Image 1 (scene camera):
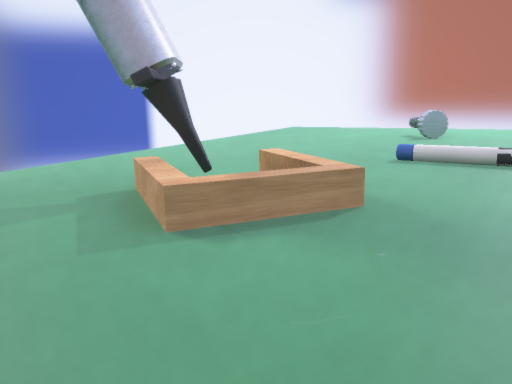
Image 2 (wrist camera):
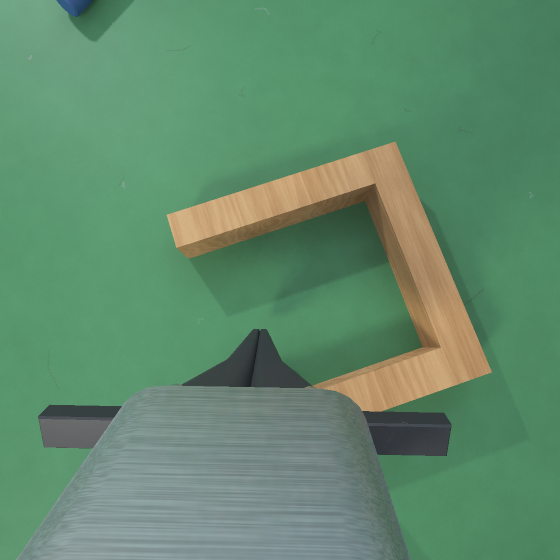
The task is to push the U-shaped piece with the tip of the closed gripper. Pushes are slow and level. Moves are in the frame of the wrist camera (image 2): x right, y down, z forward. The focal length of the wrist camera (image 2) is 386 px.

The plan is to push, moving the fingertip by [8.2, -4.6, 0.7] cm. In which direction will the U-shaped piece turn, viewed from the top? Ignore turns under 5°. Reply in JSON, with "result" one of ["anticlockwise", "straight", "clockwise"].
{"result": "straight"}
